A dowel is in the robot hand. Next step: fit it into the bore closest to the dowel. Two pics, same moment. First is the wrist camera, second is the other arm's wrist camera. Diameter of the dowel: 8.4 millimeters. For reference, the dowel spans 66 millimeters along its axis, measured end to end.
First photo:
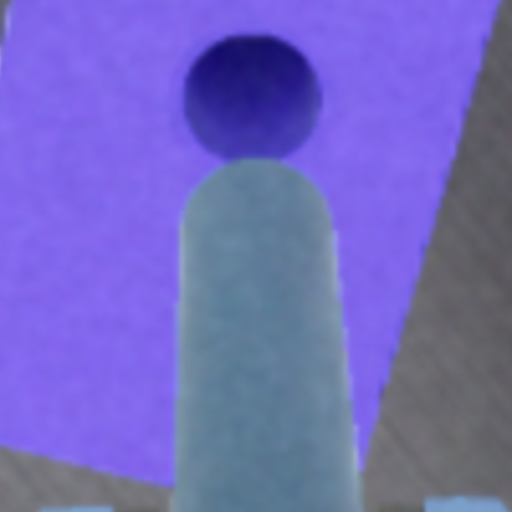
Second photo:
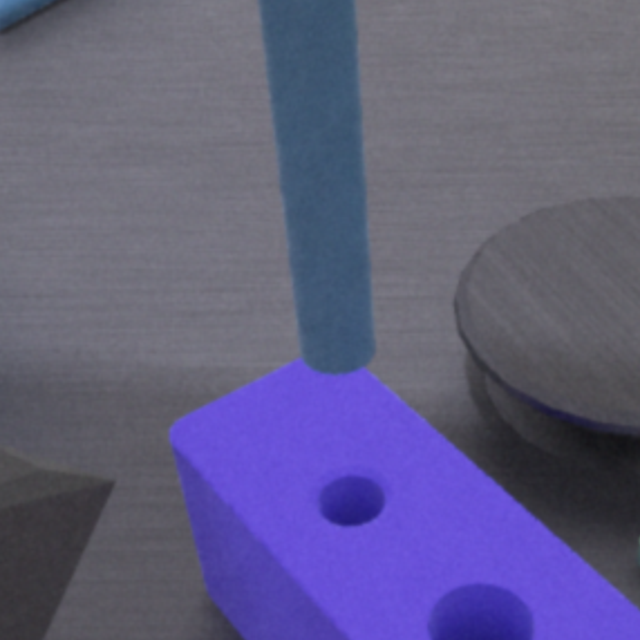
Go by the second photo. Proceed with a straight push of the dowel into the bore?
Yes. It's lined up and straight, so slide it straight in.
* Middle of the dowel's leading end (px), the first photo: [256, 231]
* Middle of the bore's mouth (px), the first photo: [252, 104]
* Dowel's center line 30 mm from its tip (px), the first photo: [264, 437]
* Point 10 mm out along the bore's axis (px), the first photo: [253, 153]
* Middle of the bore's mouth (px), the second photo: [350, 495]
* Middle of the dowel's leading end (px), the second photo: [337, 349]
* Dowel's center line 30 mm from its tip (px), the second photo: [315, 102]
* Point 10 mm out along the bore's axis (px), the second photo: [346, 439]
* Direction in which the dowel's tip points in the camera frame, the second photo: [0.03, 0.69, 0.73]
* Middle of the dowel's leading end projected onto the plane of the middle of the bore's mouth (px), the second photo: [350, 496]
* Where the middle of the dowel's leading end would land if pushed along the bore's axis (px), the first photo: [252, 104]
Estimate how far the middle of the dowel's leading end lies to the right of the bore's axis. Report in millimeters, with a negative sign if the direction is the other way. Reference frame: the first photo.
0.0
